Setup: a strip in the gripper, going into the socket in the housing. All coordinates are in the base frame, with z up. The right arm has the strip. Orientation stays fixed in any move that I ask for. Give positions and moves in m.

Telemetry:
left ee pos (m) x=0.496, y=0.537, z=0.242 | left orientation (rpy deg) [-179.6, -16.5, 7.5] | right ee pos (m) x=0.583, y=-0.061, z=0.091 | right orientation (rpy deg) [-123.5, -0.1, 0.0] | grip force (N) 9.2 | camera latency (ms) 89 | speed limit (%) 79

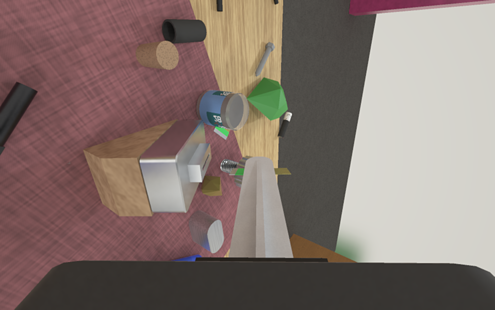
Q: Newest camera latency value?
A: 89 ms
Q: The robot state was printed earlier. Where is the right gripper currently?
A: x=0.583, y=-0.061, z=0.091
